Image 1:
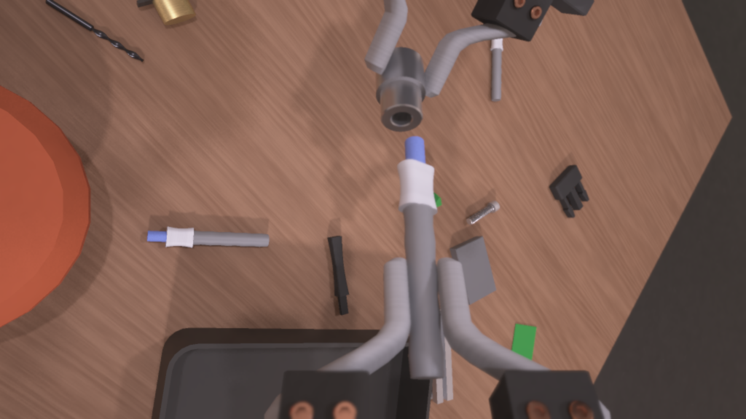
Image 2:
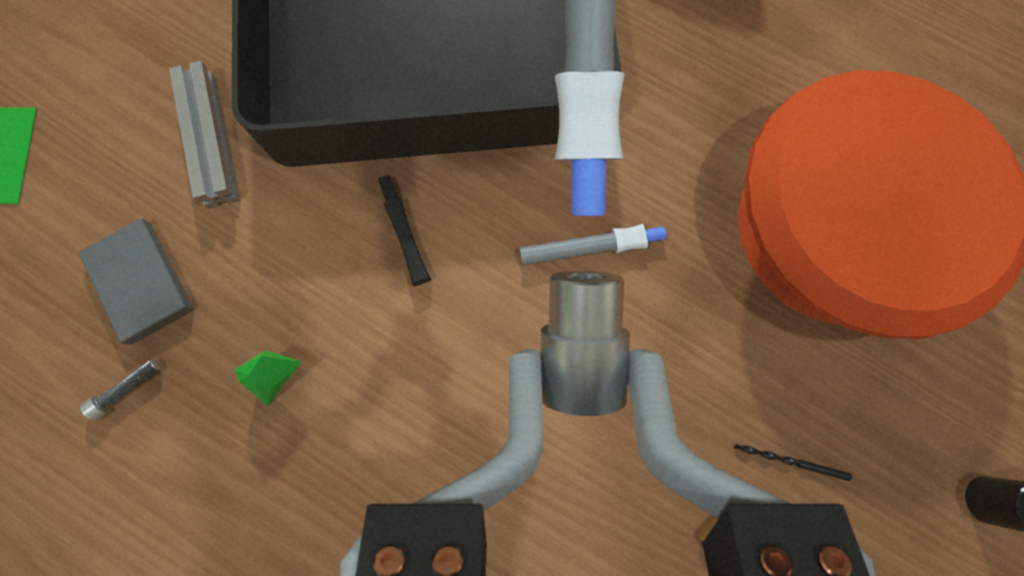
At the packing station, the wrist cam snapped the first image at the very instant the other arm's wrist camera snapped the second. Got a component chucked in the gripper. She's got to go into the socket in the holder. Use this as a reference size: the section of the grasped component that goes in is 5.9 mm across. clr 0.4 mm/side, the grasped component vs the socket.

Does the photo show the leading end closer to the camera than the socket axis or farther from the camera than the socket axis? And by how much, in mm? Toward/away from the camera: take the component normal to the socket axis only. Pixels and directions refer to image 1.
closer, 3.4 mm
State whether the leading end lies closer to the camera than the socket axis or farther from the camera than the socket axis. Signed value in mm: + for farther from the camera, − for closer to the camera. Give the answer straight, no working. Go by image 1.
-3.4
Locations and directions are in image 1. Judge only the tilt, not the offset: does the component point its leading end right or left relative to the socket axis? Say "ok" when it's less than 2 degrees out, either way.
ok
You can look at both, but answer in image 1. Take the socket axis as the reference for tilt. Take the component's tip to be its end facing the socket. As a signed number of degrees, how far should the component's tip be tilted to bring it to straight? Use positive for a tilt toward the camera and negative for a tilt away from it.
-2°
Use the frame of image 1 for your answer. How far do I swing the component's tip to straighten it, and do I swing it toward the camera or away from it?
2°, away from the camera
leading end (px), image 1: (414, 141)
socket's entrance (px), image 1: (401, 119)
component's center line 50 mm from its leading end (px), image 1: (423, 305)
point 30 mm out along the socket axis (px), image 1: (405, 199)
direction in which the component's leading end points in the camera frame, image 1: [0.00, -0.90, 0.45]
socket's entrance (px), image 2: (586, 276)
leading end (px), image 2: (588, 214)
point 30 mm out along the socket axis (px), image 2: (592, 109)
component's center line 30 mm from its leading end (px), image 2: (589, 33)
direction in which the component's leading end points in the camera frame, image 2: [0.01, 0.99, 0.16]
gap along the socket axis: 11.8 mm
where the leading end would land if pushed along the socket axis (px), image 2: (586, 281)
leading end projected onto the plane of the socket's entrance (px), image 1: (412, 111)
